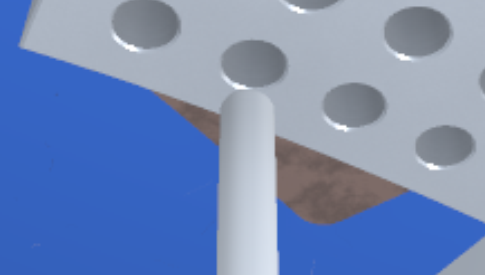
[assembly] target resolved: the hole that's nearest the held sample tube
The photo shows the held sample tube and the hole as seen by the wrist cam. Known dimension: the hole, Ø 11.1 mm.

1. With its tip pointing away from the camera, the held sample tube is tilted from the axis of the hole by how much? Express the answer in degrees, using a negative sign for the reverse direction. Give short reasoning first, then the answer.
Tip at (247, 106)
30 mm back along its center line: (247, 244)
If it were straight, that would be at (241, 244)
The difference has a component of 0.2 px towards the camera
At about 4.28 px/mm, that's 0.2 / 4.28 = 0.0 mm
Its tail end leans asin(0.0 / 30) = 0° that way
So: 0

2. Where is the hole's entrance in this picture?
(253, 66)

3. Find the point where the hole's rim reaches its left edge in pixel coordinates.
(221, 65)

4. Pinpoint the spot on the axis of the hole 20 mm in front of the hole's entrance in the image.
(250, 145)

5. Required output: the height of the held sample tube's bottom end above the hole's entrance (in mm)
10.6

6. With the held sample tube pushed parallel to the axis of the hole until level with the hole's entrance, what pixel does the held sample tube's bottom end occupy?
(248, 66)

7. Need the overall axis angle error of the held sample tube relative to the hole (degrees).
1

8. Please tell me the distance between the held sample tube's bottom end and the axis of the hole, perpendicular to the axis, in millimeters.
0.8
